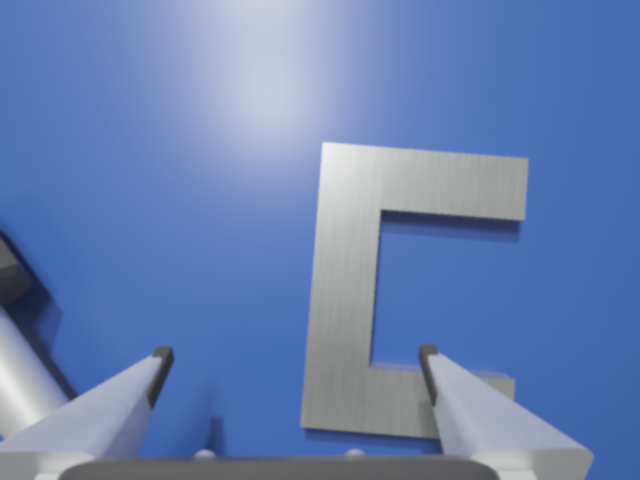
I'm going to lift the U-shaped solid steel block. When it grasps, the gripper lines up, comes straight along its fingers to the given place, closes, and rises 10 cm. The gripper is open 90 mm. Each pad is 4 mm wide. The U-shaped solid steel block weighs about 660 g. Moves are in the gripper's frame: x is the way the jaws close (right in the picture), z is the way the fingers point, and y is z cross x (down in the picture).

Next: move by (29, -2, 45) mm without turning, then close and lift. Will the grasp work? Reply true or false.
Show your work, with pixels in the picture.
Open fingertips: (265, 280) and (459, 278)
Their height above the table: 6 mm
Way in: clear.
The fingers overlap it by 7 mm from their tips.
Width at the pads: 29 mm
Once gripped, the pads press on it about 5° from head-on.
Weight: about 660 g
Center of mass: (393, 288)
The pads can hold that.
Answer: true
